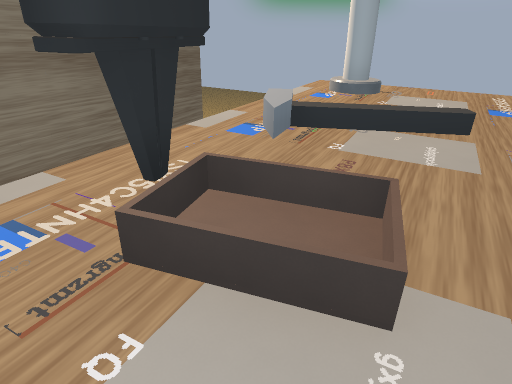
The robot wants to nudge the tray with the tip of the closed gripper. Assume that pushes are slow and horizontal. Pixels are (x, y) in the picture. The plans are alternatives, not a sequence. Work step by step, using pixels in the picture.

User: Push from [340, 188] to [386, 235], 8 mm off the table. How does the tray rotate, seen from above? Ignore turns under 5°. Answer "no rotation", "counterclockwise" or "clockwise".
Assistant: Center of mass: [271, 224]
Looking along the push, its line passes 52 mm left of the center of mass.
Pushing on the left turns it clockwise.
Answer: clockwise

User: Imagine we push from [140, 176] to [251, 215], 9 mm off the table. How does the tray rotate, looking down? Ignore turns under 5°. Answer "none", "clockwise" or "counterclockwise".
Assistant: Center of mass: [271, 224]
Looking along the push, its line passes 1 mm left of the center of mass.
That leaves almost no lever to turn it.
Answer: none

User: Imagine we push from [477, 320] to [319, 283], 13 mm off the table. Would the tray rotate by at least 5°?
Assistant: Center of mass: [271, 224]
Looking along the push, its line passes 40 mm left of the center of mass.
Pushing on the left turns it clockwise.
Answer: Yes

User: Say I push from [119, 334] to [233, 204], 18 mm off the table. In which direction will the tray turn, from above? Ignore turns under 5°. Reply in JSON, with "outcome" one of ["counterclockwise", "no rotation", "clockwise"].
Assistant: Center of mass: [271, 224]
Looking along the push, its line passes 18 mm left of the center of mass.
Pushing on the left turns it clockwise.
Answer: {"outcome": "clockwise"}

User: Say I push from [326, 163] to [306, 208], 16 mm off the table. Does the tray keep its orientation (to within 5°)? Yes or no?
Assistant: Center of mass: [271, 224]
Looking along the push, its line passes 14 mm left of the center of mass.
Pushing on the left turns it clockwise.
Answer: No
